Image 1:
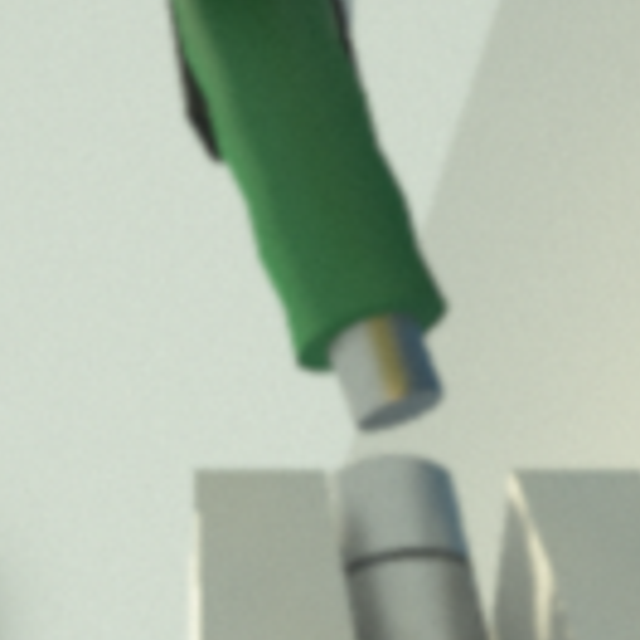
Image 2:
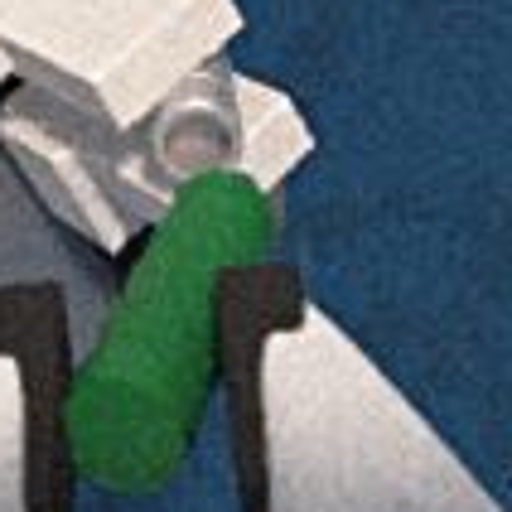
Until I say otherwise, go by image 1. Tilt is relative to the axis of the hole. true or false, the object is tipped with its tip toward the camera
false
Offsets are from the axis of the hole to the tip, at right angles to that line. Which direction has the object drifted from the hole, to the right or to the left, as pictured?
It has drifted to the right.
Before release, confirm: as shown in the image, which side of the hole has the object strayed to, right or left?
Right
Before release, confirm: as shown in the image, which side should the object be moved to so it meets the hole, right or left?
Left
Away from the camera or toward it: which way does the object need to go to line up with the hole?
toward
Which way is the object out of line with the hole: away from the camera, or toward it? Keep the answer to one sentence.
It is out of line away from the camera.
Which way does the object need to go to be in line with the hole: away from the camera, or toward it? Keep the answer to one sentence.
It needs to go toward the camera.
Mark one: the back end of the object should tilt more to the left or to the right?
right
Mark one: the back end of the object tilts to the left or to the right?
left
